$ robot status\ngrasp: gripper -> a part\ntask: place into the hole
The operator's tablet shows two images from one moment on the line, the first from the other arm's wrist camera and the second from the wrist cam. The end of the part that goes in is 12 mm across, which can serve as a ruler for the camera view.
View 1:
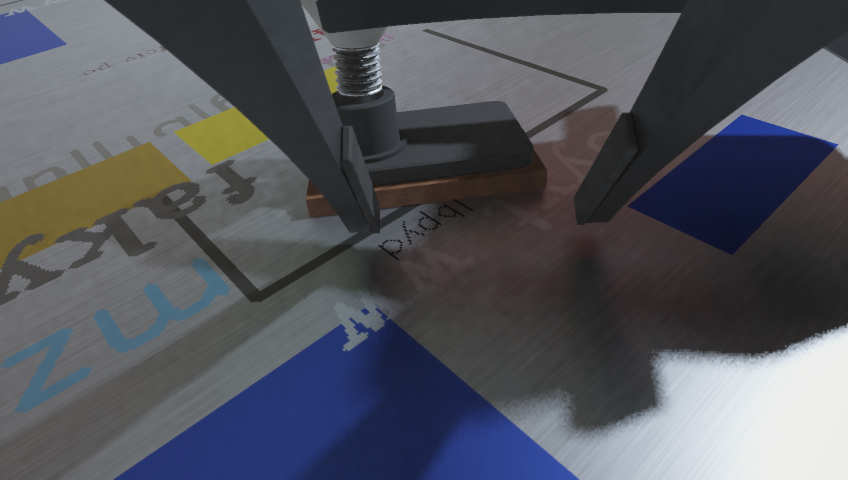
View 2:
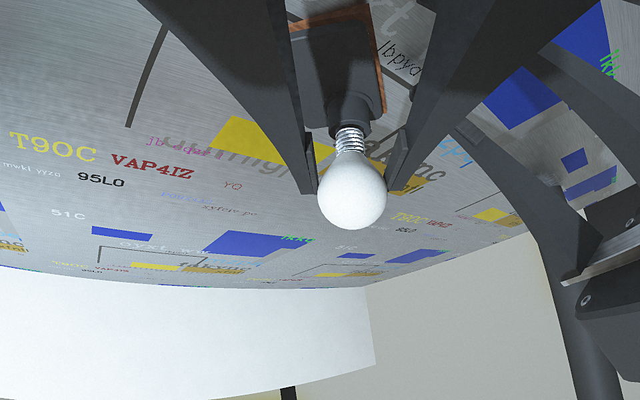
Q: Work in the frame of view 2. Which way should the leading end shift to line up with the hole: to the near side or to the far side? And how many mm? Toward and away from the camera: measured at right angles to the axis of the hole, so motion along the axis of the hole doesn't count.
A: far side, 0.2 mm
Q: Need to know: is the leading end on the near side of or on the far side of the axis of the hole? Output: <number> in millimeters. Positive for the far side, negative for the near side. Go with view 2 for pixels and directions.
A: -0.2
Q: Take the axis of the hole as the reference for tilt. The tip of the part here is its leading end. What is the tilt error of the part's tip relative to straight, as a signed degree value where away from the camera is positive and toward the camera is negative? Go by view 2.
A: +4°
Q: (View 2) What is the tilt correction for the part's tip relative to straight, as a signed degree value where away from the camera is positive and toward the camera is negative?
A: -4°
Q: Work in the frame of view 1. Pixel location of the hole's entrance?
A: (360, 95)
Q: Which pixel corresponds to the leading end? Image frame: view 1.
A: (359, 89)
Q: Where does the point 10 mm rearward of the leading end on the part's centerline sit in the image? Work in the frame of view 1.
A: (356, 50)
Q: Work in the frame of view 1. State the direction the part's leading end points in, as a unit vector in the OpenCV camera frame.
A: [0.02, 0.83, 0.56]
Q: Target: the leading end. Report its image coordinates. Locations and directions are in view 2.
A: (349, 135)
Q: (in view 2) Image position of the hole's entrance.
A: (349, 132)
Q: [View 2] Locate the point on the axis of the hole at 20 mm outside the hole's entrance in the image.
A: (352, 175)
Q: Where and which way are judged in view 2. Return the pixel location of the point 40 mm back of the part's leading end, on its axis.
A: (353, 225)
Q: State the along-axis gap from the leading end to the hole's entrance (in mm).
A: 1.4 mm
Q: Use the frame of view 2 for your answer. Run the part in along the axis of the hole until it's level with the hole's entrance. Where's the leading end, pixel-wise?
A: (349, 132)
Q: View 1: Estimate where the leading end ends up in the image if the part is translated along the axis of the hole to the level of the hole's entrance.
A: (360, 95)
